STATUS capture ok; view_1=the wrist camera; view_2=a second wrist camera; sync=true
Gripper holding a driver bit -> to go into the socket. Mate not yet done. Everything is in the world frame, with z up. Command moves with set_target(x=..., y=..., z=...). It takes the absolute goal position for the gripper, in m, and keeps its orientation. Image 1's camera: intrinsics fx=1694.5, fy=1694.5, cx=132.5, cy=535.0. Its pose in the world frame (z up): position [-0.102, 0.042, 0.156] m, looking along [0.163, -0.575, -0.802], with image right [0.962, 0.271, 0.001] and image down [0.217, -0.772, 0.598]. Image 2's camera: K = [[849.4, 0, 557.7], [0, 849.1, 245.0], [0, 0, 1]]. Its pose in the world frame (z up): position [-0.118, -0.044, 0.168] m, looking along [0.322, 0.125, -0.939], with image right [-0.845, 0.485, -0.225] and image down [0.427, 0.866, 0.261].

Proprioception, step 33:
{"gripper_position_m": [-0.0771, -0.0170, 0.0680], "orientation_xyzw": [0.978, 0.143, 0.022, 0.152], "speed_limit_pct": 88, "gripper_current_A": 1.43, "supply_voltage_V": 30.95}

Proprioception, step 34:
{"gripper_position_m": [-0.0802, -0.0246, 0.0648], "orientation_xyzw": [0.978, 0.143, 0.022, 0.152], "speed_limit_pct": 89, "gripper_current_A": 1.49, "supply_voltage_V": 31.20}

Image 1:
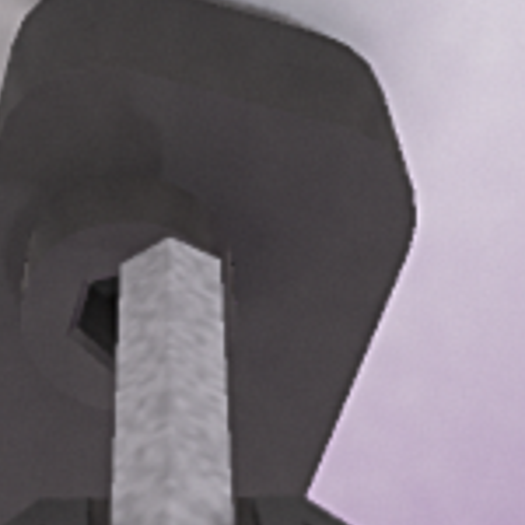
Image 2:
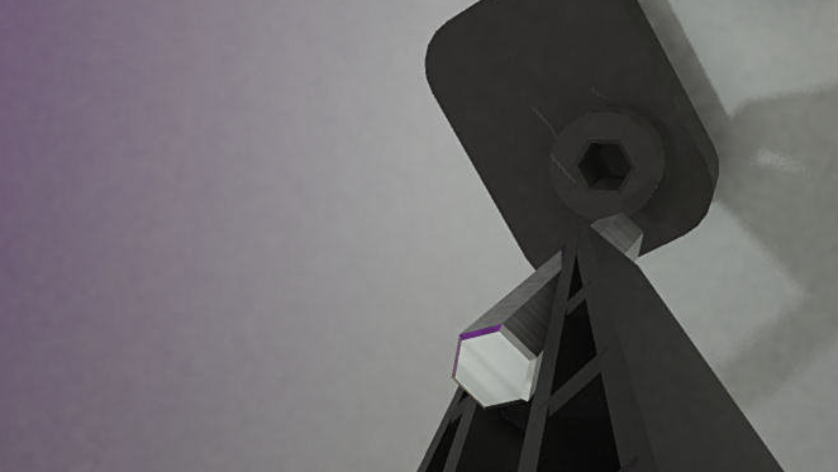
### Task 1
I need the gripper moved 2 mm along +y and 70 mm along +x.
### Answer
set_target(x=-0.0102, y=-0.0226, z=0.0648)

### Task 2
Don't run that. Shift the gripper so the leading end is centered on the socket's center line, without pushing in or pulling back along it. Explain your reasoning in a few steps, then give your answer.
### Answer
Now at [-0.0802, -0.0246, 0.0648]
Move by [-0.0007, -0.0109, 0.0000]
x: -0.0802 - 0.0007 = -0.0809
y: -0.0246 - 0.0109 = -0.0355
z: 0.0648 + 0.0000 = 0.0648
=> set_target(x=-0.0809, y=-0.0355, z=0.0648)

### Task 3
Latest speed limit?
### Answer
89%
